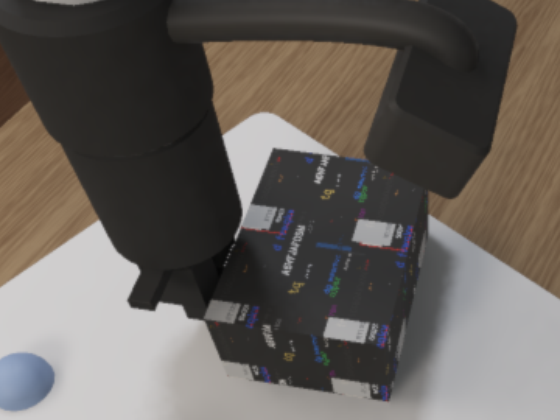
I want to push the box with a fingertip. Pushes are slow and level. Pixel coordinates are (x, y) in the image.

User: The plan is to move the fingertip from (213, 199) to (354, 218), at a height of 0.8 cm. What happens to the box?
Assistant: It slides, and turns clockwise by about 35° (seen from above).
